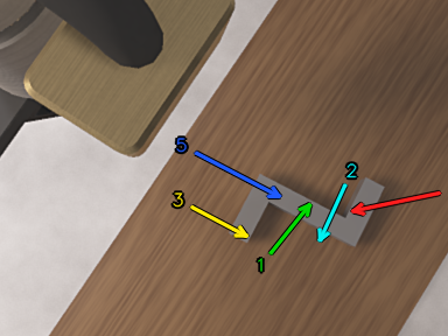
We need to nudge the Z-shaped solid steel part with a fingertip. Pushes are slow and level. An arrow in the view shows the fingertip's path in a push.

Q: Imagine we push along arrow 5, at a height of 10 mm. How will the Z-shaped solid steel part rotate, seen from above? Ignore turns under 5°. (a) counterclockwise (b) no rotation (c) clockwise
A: b
